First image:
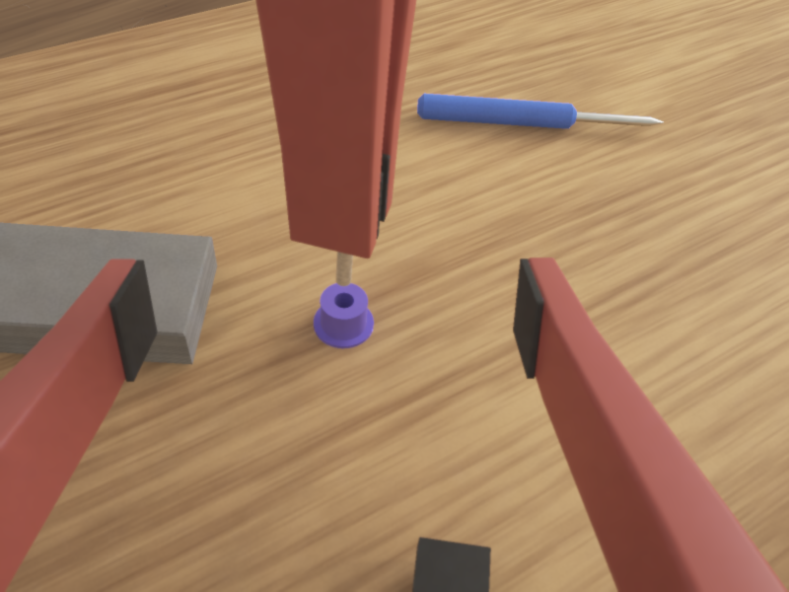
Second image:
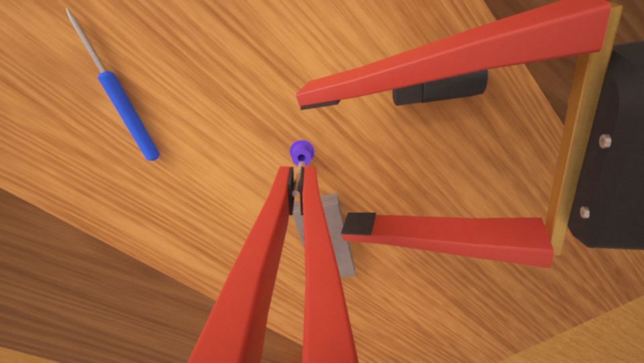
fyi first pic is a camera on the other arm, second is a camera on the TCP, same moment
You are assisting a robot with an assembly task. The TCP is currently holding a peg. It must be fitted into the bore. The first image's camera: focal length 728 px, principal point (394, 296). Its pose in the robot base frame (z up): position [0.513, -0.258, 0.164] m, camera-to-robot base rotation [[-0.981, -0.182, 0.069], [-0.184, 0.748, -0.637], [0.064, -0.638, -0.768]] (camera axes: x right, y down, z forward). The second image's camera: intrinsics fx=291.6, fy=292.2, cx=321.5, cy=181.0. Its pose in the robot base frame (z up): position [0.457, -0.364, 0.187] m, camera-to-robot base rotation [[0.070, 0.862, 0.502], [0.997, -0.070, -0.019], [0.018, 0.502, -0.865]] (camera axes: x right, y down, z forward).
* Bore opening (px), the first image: (344, 300)
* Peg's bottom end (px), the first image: (343, 280)
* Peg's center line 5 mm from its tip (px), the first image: (344, 267)
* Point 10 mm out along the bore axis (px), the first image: (344, 276)
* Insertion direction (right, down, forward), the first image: [-0.06, 0.64, 0.77]
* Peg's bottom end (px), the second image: (301, 164)
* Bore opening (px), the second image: (301, 158)
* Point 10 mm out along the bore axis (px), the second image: (300, 164)
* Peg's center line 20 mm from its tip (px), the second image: (298, 179)
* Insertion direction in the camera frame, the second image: [-0.02, -0.50, 0.86]
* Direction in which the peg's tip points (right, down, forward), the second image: [0.03, -0.49, 0.87]
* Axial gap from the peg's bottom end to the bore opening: 8.9 mm
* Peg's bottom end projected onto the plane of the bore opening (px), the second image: (302, 158)
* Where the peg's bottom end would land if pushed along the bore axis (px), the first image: (343, 302)

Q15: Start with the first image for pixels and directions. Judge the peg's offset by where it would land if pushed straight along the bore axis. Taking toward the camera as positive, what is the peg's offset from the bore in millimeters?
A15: 0.6 mm

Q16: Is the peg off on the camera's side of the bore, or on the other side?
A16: the camera's side

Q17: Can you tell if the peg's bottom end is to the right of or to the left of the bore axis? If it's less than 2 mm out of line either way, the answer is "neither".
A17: neither

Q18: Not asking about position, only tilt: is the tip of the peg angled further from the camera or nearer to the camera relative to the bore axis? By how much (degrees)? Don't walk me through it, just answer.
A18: 3° nearer

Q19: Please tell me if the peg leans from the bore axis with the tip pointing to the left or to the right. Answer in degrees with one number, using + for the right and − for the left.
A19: -2

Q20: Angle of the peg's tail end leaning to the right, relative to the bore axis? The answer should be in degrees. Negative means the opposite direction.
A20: 2
